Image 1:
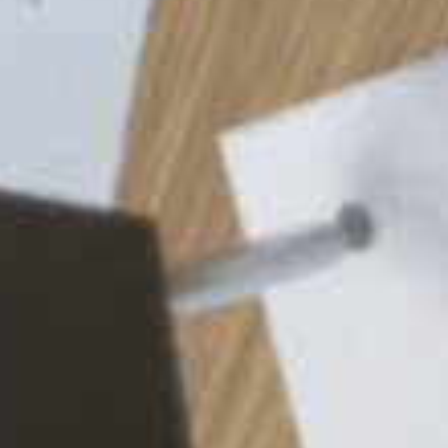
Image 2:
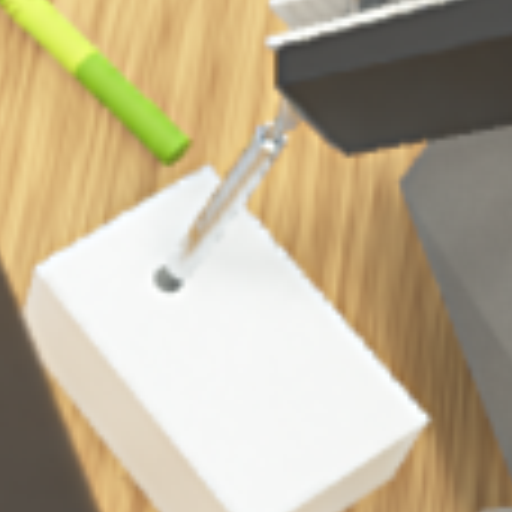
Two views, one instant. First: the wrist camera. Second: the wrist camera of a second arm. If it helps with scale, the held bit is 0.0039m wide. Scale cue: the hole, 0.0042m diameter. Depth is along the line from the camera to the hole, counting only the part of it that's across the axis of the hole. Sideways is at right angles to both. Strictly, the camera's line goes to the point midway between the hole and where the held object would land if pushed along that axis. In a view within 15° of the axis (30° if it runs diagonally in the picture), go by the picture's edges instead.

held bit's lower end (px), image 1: (328, 243)
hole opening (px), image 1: (354, 227)
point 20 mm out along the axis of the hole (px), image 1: (175, 268)
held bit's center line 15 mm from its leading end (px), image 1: (233, 271)
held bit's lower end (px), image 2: (179, 268)
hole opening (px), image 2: (168, 279)
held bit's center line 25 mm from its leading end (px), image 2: (258, 154)
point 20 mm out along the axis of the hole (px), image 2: (195, 203)
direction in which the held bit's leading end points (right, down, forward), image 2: [-0.24, 0.63, 0.74]
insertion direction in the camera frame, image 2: [-0.01, 0.56, 0.83]
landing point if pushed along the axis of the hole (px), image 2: (174, 282)
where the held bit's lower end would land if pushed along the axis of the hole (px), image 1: (360, 235)
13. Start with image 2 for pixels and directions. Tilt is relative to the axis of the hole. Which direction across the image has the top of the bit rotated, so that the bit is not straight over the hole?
Right
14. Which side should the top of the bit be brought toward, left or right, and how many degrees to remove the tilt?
Left, 9.7°
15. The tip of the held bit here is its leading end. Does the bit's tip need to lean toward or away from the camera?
It needs to lean away from the camera.
